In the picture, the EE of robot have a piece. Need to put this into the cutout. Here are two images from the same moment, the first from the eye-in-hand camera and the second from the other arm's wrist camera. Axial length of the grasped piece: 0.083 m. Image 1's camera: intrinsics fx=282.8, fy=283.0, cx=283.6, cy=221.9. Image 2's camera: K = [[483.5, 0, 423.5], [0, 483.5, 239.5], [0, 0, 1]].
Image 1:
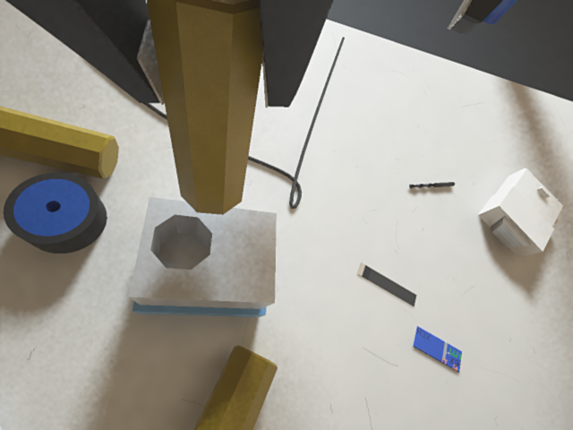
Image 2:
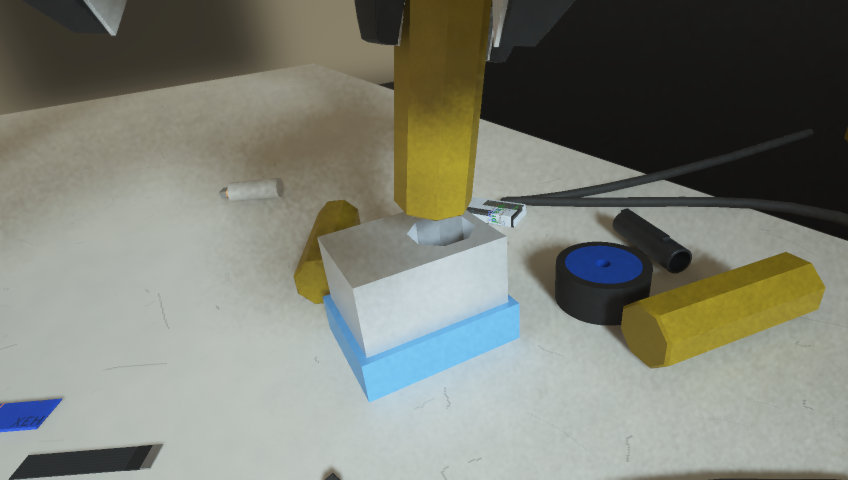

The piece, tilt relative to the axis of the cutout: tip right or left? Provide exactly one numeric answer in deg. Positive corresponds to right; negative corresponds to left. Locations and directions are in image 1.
4
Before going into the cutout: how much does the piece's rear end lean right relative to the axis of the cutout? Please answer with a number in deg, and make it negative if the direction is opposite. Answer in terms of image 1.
-4
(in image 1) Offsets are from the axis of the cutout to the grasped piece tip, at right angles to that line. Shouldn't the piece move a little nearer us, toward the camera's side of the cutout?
Yes
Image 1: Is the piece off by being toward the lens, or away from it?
Away from the lens, 18.4 mm.
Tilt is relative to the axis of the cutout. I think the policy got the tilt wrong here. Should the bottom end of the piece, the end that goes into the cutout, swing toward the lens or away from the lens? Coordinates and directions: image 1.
away
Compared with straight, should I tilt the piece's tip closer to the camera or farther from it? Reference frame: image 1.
Farther from the camera.
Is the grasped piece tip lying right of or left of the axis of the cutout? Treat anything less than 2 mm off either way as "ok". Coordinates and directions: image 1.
right
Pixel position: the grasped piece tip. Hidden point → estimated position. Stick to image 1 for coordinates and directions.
(213, 190)
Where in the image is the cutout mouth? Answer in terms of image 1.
(182, 241)
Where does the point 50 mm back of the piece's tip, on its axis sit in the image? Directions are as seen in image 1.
(212, 99)
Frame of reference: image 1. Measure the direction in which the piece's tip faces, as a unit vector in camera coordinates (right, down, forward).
[-0.21, 0.50, 0.84]
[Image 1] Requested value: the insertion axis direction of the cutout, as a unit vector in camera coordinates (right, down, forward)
[-0.29, 0.36, 0.88]
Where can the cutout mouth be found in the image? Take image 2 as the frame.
(441, 229)
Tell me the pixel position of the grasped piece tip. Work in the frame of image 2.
(432, 203)
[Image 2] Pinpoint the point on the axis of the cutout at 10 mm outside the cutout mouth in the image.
(439, 209)
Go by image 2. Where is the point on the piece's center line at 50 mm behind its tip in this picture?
(439, 68)
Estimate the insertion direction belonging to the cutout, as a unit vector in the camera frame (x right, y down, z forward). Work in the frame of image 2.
[0.10, 0.88, 0.47]
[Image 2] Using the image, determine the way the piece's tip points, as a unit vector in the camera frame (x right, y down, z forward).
[-0.04, 0.84, 0.54]
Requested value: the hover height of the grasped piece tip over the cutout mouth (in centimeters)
2.30 cm
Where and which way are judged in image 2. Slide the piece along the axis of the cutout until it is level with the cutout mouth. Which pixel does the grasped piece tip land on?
(437, 255)
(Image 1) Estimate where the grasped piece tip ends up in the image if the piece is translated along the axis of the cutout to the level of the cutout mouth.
(210, 210)
